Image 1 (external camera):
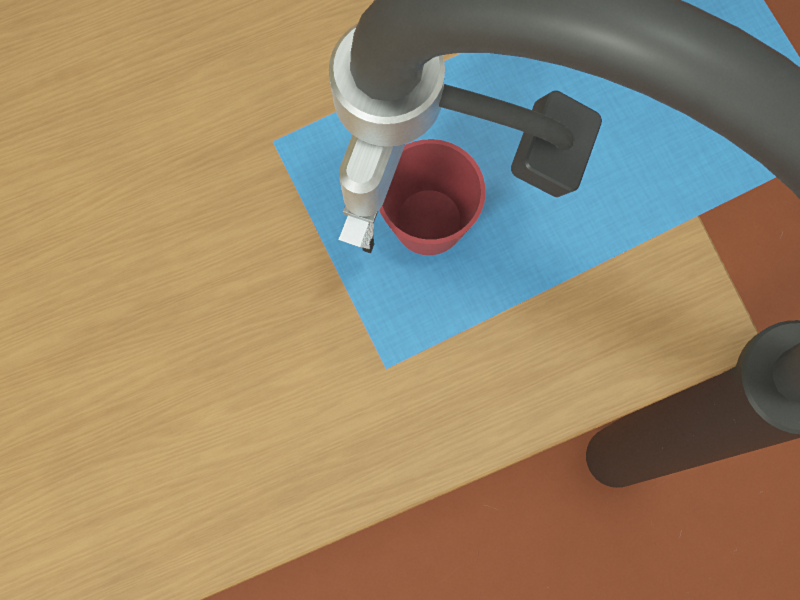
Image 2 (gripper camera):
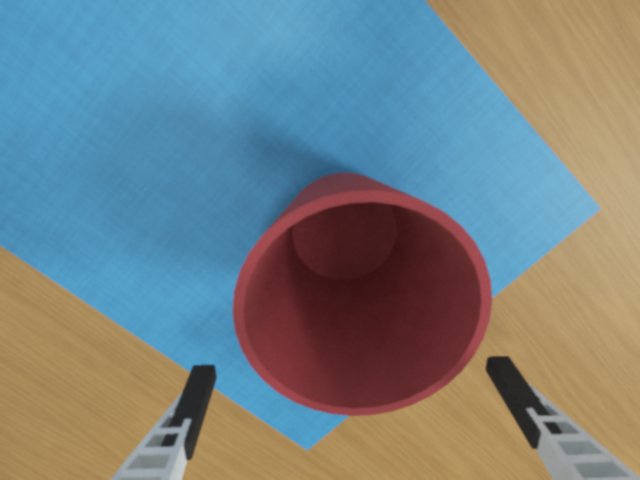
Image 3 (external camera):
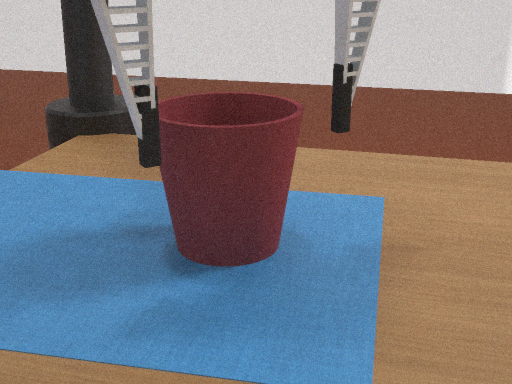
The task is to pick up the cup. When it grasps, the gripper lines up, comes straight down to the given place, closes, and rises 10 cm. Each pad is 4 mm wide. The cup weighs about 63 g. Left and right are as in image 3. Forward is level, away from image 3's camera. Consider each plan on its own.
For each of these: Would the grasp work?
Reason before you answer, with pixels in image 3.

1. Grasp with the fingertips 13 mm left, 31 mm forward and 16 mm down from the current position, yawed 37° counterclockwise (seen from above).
Open fingertips: (187, 188) and (262, 135)
Their height above the table: 50 mm
Way in: clear.
The fingers overlap it by 30 mm from their tips.
Width at the pads: 81 mm
Once gripped, the pads press on it head-on.
Weight: about 63 g
Center of mass: (227, 183), 0 mm horizontally from the middle of where it's gripped
The pads can hold that.
Answer: Yes

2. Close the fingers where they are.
Open fingertips: (159, 163) and (334, 132)
Their height above the table: 66 mm
Way in: clear.
The fingers overlap it by 14 mm from their tips.
They meet a corner or a slope.
That's too steep for friction to hold.
Answer: No

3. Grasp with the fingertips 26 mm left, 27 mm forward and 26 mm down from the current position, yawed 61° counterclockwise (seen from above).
Open fingertips: (207, 151) and (204, 212)
Their height above the table: 40 mm
Way in: clear.
The fingers overlap it by 39 mm from their tips.
Width at the pads: 78 mm
Once gripped, the pads press on it about 15° from head-on.
Weight: about 63 g
Center of mass: (227, 183), 12 mm horizontally from the middle of where it's gripped
The pads can hold that.
Answer: Yes

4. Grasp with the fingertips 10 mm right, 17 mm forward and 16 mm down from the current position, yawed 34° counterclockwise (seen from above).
Open fingertips: (230, 198) and (304, 142)
Their height above the table: 49 mm
Way in: clear.
The fingers overlap it by 30 mm from their tips.
They meet a corner or a slope.
That's too steep for friction to hold.
Answer: No

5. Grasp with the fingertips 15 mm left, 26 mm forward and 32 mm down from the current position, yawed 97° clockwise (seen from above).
Open fingertips: (195, 163) and (267, 222)
Their height above the table: 34 mm
Way in: clear.
The fingers overlap it by 46 mm from their tips.
Width at the pads: 79 mm
Once gripped, the pads press on it about 5° from head-on.
Weight: about 63 g
Center of mass: (227, 183), 1 mm horizontally from the middle of where it's gripped
The pads can hold that.
Answer: Yes

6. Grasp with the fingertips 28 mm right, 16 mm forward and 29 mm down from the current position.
Open fingertips: (222, 210) and (376, 174)
Their height above the table: 36 mm
Way in: a finger hits the cup at (217, 125).
Answer: No
